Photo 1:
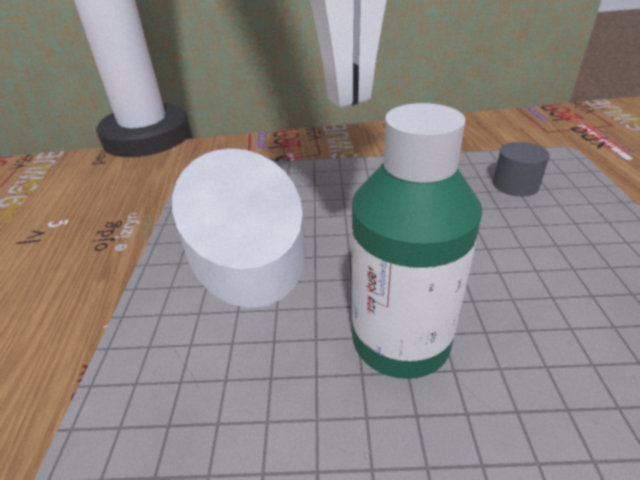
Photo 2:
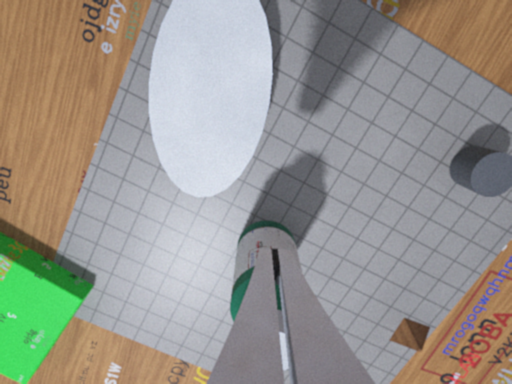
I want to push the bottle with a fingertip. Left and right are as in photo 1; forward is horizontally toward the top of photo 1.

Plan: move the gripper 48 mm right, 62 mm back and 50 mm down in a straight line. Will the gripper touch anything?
Yes.
